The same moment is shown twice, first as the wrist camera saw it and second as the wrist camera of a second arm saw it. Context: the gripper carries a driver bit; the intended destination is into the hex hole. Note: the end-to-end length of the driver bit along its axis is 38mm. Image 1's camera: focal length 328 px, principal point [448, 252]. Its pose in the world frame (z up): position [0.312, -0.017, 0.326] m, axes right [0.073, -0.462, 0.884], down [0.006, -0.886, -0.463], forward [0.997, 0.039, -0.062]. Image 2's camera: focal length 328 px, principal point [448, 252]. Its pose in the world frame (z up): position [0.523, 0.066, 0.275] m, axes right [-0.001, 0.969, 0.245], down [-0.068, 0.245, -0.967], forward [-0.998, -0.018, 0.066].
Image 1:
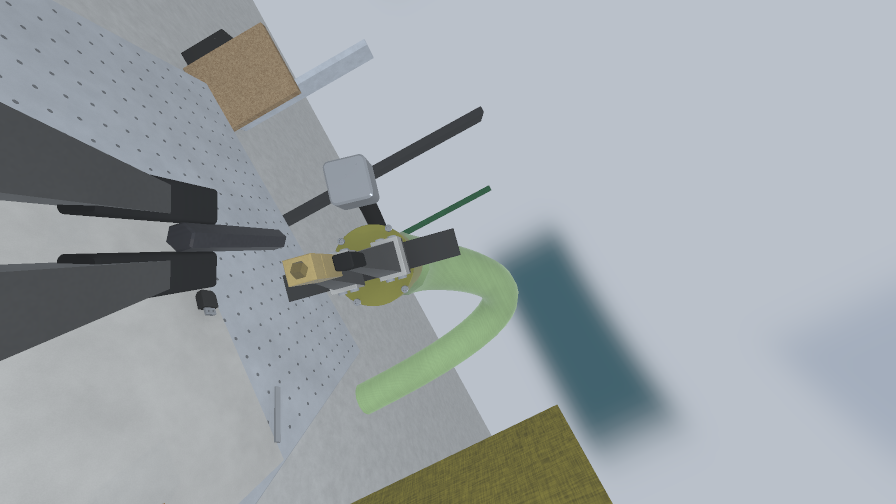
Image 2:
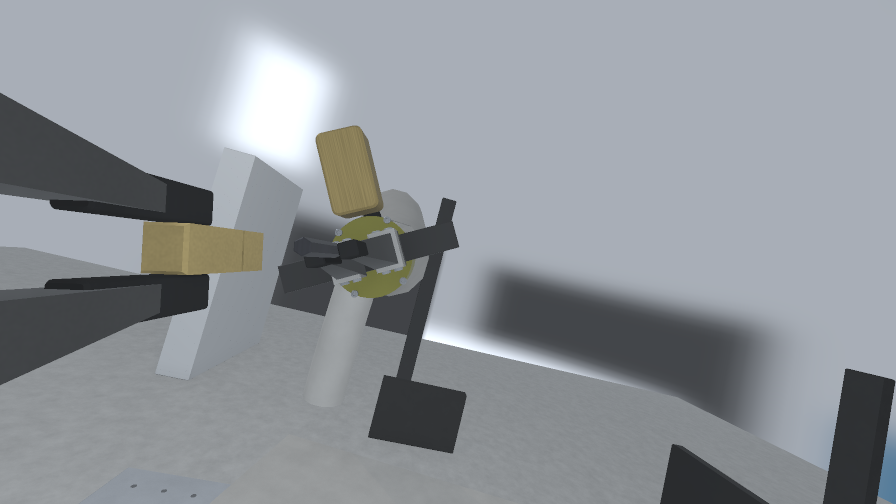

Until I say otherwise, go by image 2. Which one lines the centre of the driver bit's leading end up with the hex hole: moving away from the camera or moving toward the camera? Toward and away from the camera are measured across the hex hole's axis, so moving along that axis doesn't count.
Away
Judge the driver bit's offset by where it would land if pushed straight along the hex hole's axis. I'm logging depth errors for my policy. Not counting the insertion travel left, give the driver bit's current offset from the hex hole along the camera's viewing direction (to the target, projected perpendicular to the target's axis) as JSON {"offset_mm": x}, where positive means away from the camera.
{"offset_mm": -10}
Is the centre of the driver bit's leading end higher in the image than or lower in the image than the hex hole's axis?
Higher
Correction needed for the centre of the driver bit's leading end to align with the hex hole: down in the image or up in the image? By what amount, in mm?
2 mm down
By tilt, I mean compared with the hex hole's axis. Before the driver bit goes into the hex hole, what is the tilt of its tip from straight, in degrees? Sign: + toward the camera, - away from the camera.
+2.8°
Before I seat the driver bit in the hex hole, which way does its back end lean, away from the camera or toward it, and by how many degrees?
Away from the camera, by 2.8 degrees.
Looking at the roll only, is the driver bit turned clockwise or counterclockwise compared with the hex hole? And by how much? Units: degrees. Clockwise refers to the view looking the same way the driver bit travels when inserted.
1.5° counterclockwise
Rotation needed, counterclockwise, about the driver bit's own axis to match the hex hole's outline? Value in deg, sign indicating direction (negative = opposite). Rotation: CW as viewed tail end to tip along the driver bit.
-1.5
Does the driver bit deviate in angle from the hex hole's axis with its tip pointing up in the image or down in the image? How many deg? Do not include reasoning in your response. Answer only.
0.7° up
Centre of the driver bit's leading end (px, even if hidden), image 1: [277, 239]
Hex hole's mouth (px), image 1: [298, 270]
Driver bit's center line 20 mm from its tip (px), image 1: [235, 238]
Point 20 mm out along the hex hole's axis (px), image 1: [267, 271]
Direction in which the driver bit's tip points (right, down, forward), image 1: [0.03, -0.02, 1.00]
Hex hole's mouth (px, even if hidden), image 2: [246, 251]
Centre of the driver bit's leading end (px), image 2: [302, 246]
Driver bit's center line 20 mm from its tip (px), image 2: [322, 248]
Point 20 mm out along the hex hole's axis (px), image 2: [282, 252]
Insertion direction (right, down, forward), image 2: [-0.01, -0.02, -1.00]
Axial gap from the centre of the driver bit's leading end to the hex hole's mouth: 14 mm
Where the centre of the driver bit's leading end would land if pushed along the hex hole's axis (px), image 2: [280, 244]
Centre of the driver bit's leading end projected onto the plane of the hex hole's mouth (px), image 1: [298, 242]
